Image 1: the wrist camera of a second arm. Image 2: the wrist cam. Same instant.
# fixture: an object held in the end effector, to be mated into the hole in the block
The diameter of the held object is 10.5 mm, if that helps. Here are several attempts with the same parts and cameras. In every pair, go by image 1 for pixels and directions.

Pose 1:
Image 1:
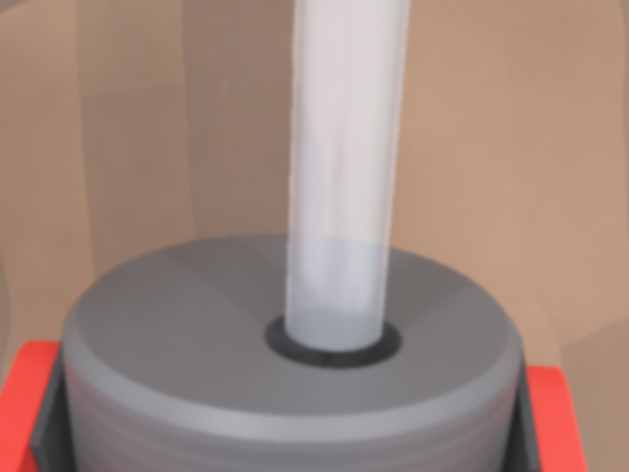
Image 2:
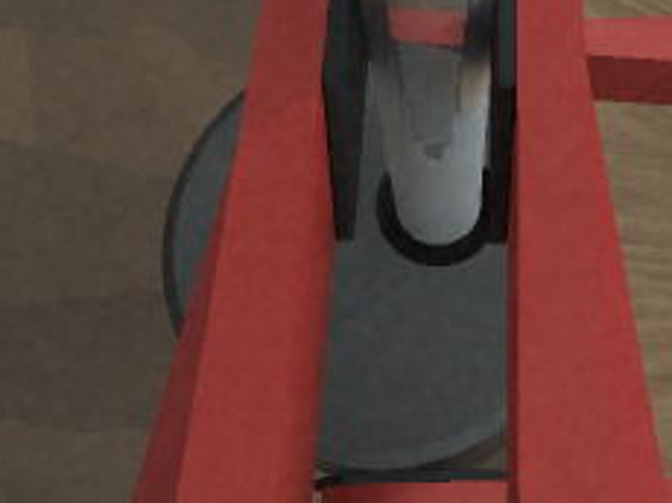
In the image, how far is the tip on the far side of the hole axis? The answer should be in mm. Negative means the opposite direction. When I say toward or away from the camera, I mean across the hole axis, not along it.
0.0

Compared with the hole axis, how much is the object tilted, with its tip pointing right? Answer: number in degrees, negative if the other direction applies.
0

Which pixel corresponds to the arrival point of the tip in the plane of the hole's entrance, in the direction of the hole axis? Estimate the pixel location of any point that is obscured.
x=333, y=336

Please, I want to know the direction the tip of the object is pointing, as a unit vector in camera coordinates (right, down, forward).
[-0.05, 0.84, 0.53]

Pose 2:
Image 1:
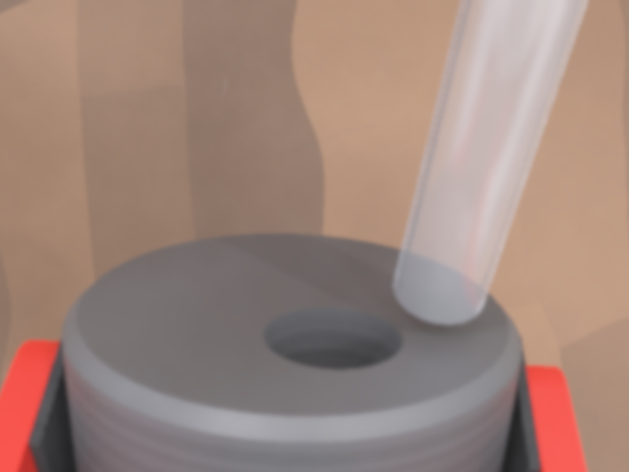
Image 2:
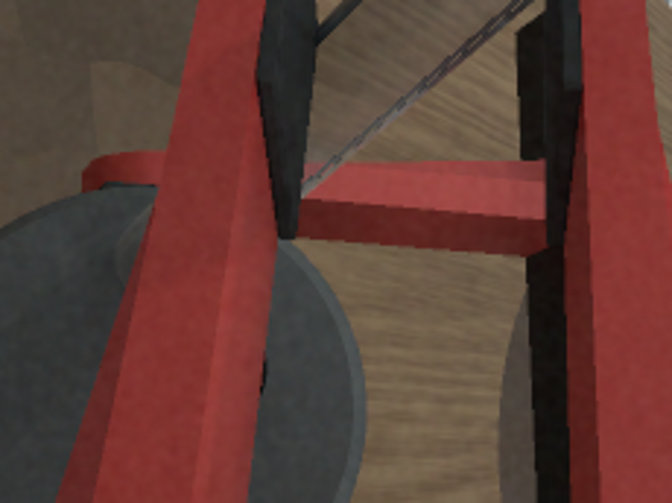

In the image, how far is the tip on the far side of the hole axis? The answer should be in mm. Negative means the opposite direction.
5.6

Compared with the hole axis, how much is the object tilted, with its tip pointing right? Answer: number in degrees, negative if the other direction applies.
-6

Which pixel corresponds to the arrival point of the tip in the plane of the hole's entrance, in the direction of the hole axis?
x=434, y=323

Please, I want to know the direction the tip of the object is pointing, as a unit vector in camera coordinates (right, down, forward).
[-0.13, 0.62, 0.78]
